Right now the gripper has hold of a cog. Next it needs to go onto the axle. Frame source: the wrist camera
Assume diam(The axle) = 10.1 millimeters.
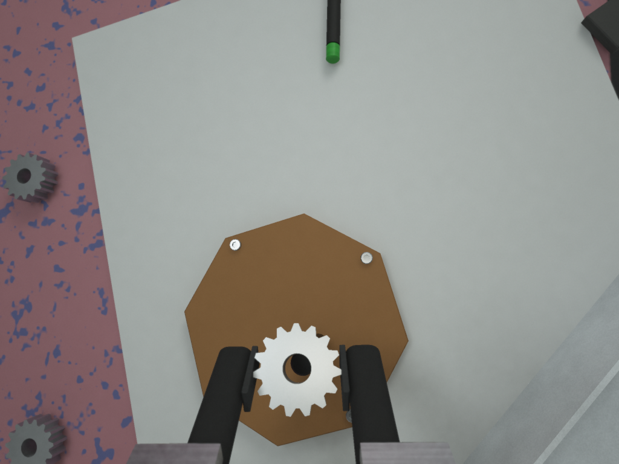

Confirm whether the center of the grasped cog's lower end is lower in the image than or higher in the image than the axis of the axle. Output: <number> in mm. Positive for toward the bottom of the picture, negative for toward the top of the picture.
-0.1
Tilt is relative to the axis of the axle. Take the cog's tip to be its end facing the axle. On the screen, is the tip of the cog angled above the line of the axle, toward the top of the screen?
No
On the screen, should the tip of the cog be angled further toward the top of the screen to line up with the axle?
Yes
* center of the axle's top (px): [302, 363]
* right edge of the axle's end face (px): [312, 363]
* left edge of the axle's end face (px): [292, 363]
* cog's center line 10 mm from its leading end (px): [297, 368]
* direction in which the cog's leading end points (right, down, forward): [0.04, 0.32, 0.95]
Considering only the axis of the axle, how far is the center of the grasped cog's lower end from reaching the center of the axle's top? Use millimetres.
Hard to tell when looking along the axis: probably 0 to 12 mm. A side view would help.
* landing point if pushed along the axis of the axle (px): [302, 363]
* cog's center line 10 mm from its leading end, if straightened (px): [294, 373]
